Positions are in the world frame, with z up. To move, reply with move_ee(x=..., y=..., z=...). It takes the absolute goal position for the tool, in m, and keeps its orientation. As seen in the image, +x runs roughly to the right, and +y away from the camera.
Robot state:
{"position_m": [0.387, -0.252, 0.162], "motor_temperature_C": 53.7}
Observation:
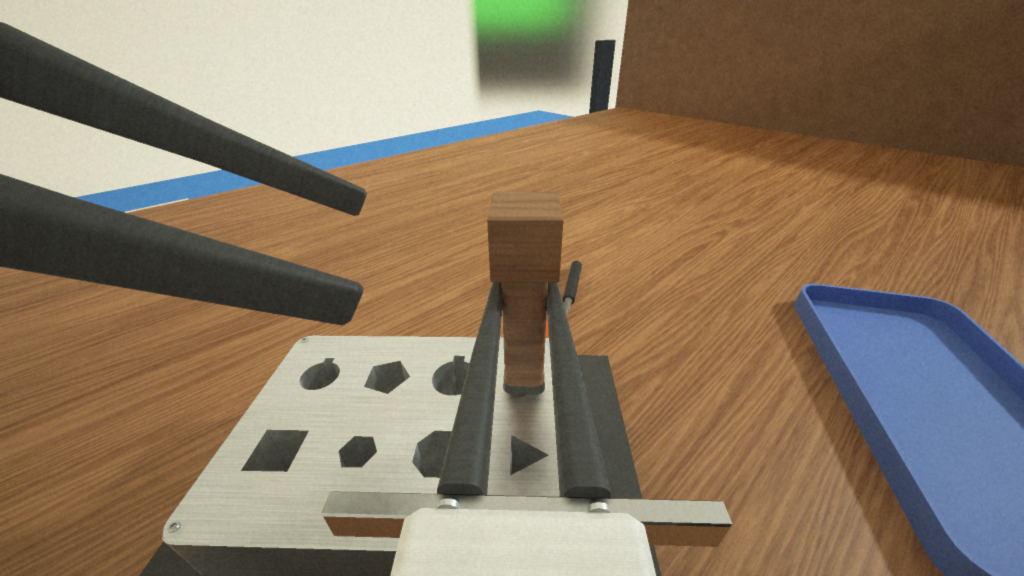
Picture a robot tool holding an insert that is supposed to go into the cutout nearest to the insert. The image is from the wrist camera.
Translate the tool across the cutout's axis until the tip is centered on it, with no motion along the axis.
move_ee(x=0.387, y=-0.251, z=0.162)
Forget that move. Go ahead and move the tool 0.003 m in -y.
move_ee(x=0.387, y=-0.255, z=0.162)
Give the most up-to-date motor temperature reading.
53.7 C
